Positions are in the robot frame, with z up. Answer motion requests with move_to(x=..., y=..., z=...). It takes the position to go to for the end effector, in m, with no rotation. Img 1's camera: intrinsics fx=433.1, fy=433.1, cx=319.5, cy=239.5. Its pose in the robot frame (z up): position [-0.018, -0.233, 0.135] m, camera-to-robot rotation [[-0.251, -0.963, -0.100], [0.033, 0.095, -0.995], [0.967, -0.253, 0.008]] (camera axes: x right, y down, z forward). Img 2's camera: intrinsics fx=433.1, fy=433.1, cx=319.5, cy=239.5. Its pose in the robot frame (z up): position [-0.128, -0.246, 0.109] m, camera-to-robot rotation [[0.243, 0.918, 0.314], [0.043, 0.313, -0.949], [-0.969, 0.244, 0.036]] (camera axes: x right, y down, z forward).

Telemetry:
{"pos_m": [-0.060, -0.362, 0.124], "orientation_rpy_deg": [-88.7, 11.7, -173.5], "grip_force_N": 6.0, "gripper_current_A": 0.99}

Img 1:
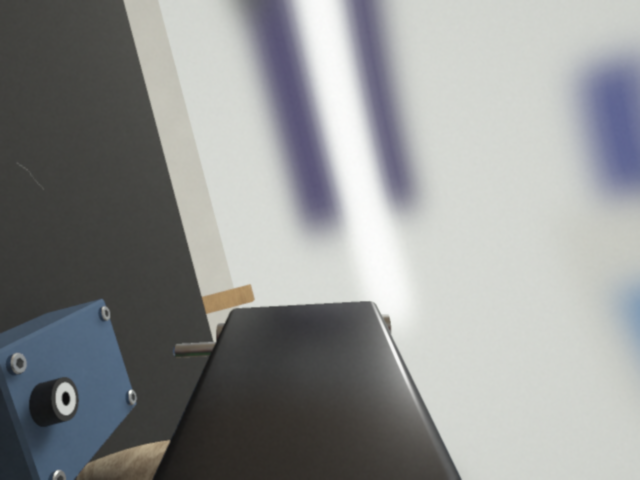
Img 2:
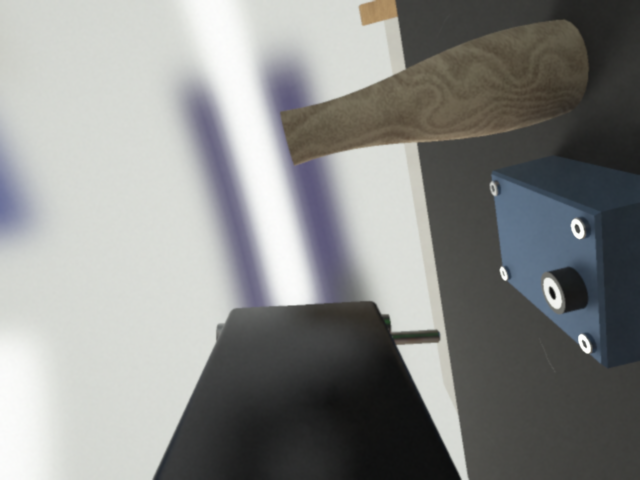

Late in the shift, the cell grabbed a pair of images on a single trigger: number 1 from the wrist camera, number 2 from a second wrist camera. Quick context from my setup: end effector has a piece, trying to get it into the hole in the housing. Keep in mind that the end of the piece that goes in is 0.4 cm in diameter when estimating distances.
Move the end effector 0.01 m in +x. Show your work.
Now at [-0.060, -0.362, 0.124]
Move by [0.010, 0.000, 0.000]
x: -0.060 + 0.010 = -0.050
y: -0.362 + 0.000 = -0.362
z: 0.124 + 0.000 = 0.124
=> move_to(x=-0.050, y=-0.362, z=0.124)

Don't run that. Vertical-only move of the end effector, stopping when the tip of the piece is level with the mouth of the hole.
move_to(x=-0.060, y=-0.362, z=0.089)
